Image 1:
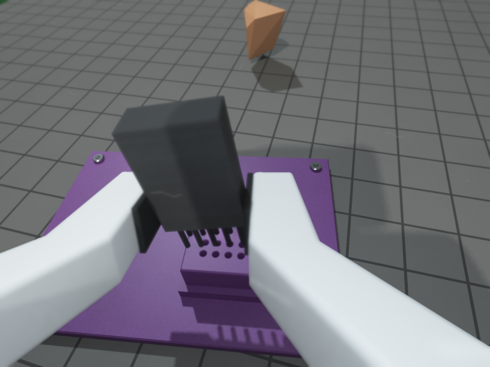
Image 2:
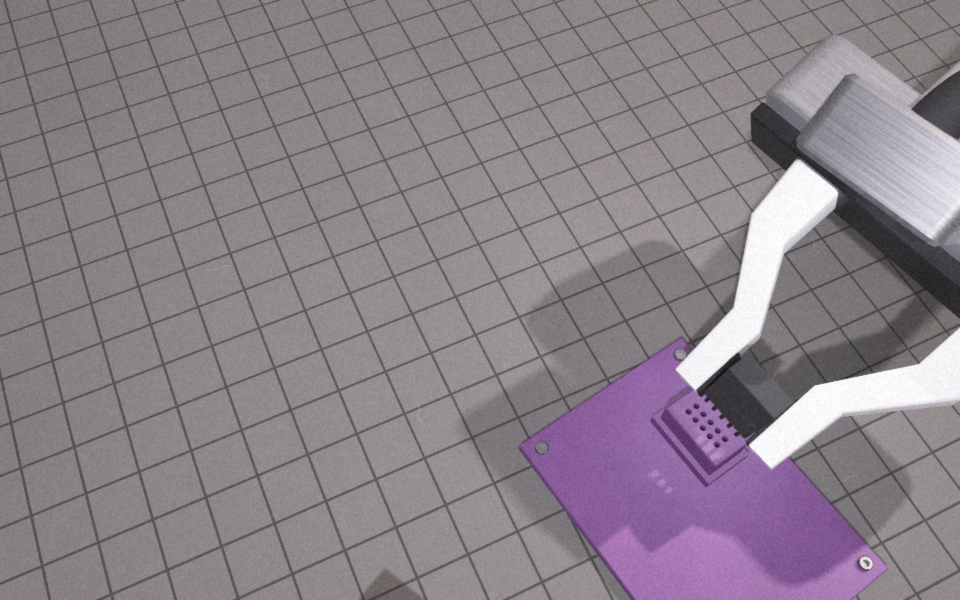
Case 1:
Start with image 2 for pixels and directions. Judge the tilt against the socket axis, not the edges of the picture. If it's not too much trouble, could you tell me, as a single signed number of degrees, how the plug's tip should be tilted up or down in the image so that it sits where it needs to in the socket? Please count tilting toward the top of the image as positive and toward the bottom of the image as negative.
-9°
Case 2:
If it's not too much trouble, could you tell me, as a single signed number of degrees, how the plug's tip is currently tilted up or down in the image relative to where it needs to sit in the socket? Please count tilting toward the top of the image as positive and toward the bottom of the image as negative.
+9°
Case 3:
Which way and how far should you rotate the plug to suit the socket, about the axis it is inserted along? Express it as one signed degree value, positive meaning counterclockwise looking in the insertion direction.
-3°
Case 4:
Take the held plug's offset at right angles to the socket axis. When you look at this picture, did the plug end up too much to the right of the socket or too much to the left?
right
